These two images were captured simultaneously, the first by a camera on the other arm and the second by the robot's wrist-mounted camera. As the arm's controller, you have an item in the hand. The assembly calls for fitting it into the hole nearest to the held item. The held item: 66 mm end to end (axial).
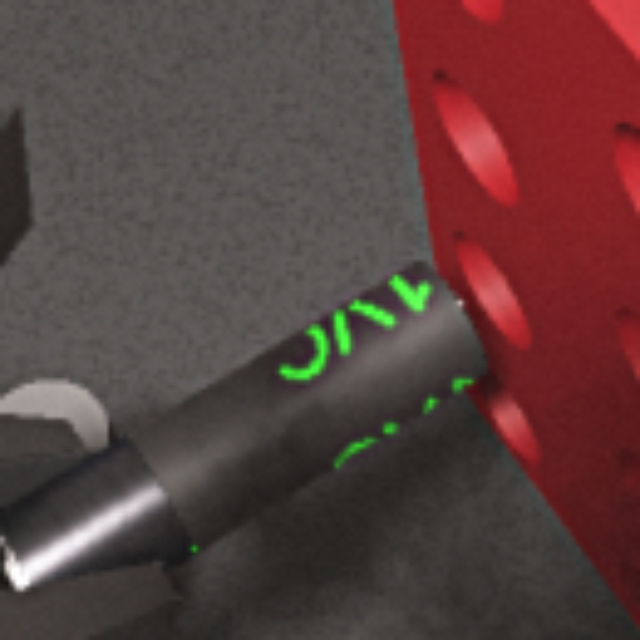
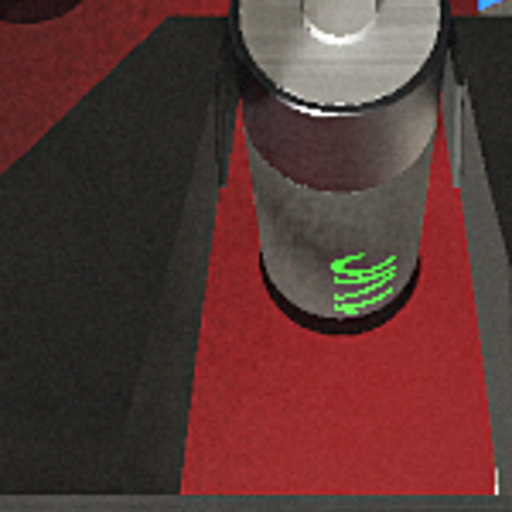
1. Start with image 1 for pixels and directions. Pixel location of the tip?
[453, 315]

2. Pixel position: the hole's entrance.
[492, 291]

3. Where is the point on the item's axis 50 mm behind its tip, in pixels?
[129, 514]

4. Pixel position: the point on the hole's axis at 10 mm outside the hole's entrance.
[431, 329]

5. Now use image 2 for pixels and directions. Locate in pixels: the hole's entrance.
[340, 256]

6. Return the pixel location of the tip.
[340, 241]

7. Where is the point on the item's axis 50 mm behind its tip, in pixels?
[339, 79]

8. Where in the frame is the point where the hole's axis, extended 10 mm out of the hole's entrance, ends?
[340, 231]

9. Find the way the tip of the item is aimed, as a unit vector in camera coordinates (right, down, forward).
[0.00, 0.40, 0.92]

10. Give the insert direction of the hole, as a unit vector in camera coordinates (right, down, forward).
[0.00, 0.40, 0.92]

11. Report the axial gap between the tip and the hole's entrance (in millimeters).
6 mm

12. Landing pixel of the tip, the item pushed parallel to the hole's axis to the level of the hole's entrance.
[340, 257]

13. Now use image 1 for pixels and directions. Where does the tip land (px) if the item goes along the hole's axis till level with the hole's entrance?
[492, 291]

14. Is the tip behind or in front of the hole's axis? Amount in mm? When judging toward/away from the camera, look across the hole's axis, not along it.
0 mm
